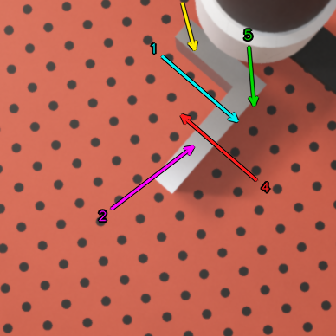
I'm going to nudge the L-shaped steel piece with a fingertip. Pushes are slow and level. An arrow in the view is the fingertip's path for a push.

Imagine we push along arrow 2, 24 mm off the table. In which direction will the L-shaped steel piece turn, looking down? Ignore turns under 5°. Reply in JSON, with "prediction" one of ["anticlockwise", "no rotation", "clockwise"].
{"prediction": "anticlockwise"}
